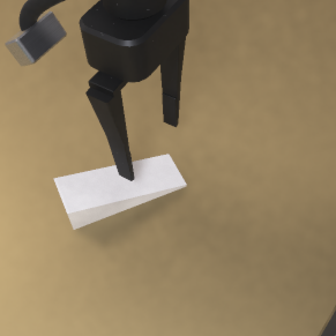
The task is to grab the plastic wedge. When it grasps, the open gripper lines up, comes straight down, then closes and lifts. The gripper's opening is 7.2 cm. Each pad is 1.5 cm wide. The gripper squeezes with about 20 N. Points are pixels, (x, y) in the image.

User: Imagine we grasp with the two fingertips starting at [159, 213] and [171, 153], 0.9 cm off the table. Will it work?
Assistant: No
